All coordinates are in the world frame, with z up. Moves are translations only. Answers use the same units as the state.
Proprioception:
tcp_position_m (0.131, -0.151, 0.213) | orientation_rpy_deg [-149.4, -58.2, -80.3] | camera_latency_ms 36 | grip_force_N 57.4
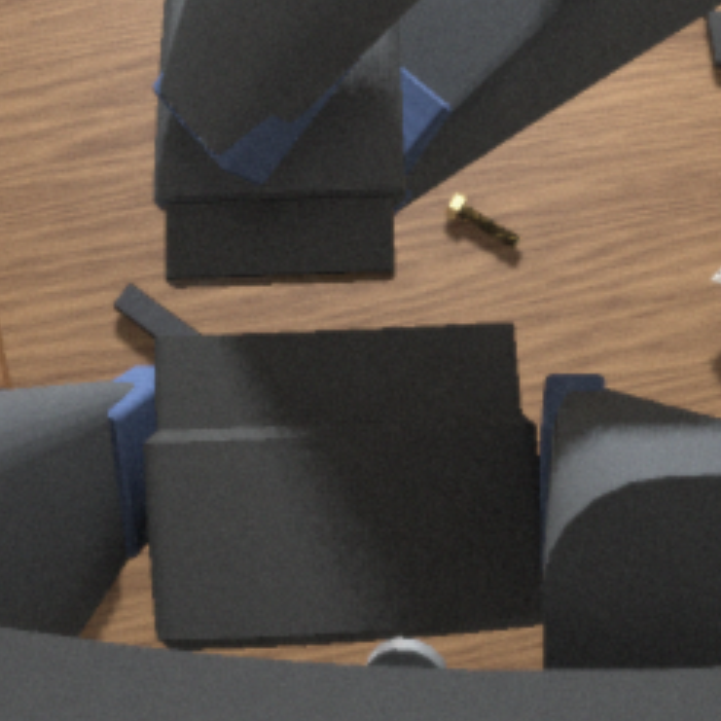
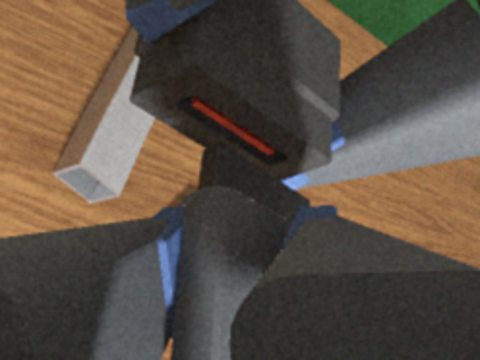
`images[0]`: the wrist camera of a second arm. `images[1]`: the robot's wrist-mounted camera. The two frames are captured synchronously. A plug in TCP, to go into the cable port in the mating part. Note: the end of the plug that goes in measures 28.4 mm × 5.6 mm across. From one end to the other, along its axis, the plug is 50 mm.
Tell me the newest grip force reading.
57.4 N
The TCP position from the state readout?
(0.131, -0.151, 0.213)
